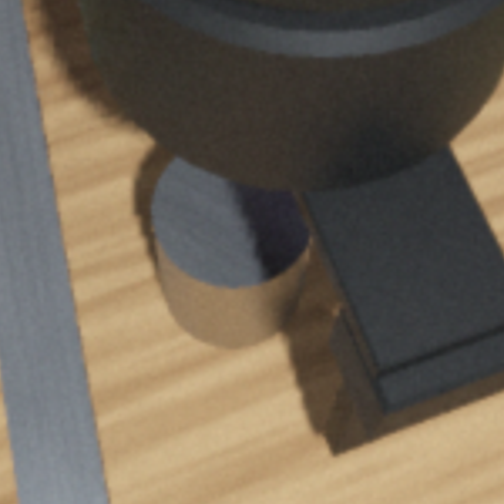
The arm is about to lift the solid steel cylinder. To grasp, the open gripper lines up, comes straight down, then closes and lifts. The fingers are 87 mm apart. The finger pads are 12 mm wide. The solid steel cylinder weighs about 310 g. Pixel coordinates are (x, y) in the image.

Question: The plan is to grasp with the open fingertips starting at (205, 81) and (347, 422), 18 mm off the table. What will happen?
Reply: It's held firmly, and lifts cleanly.
